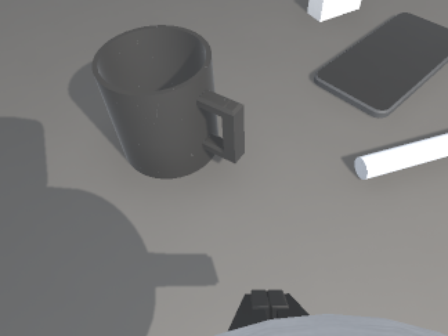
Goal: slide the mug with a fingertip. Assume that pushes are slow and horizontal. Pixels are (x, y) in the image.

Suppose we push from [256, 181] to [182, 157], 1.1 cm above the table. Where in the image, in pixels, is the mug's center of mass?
[171, 113]

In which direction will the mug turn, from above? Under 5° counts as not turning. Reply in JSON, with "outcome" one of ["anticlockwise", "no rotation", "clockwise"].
{"outcome": "clockwise"}
